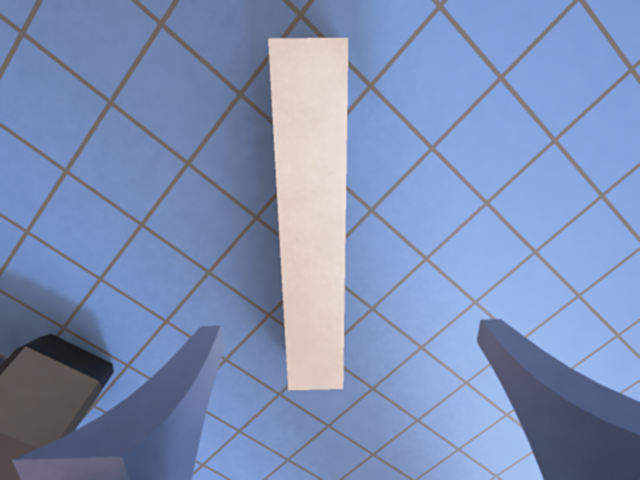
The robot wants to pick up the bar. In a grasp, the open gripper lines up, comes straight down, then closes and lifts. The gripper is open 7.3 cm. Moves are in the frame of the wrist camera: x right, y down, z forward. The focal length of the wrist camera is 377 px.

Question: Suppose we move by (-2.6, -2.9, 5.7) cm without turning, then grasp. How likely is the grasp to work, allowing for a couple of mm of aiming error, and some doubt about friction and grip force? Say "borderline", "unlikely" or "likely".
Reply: likely
